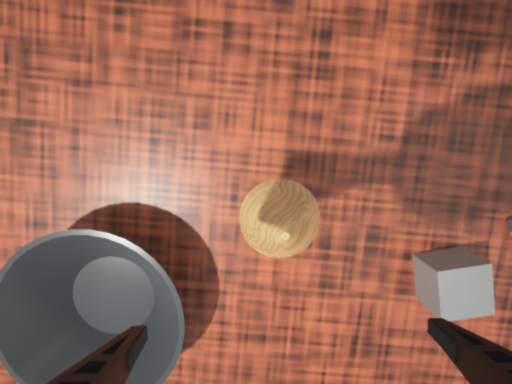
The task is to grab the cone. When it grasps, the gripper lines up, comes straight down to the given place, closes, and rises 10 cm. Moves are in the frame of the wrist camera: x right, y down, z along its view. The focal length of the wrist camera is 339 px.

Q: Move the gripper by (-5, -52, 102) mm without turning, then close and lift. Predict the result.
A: The fingers miss it, and close on air.

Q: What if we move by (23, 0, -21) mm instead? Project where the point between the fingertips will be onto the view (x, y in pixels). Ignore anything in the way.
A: (371, 357)

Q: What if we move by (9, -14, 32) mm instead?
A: (300, 268)

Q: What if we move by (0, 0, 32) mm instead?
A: (280, 300)

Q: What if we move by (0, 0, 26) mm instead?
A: (281, 304)

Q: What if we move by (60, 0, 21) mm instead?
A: (423, 308)

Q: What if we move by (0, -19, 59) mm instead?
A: (277, 249)

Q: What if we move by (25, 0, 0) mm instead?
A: (356, 328)
